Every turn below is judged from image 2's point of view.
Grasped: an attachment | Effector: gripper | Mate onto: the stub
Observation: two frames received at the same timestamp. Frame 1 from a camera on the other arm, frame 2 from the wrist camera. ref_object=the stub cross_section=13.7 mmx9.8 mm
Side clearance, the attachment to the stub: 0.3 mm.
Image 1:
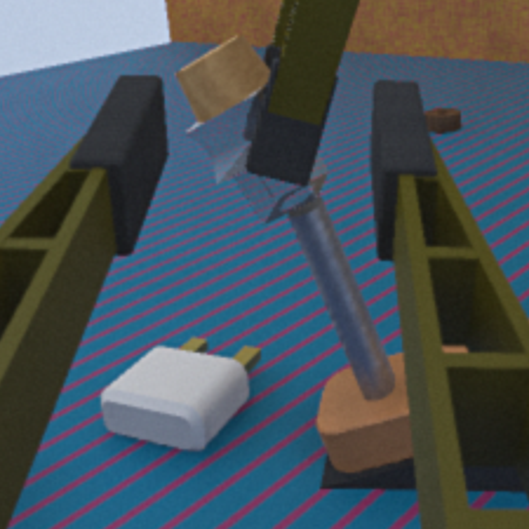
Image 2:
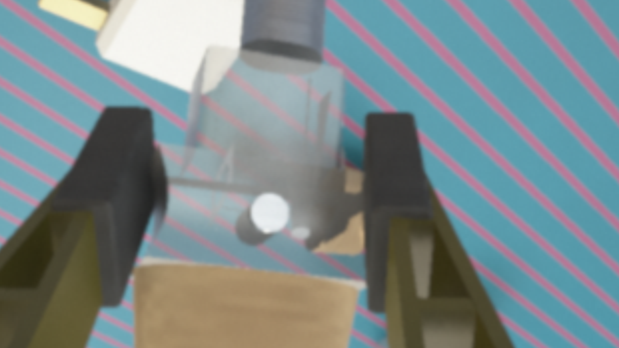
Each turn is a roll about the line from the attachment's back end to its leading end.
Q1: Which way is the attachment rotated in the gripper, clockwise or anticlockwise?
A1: clockwise
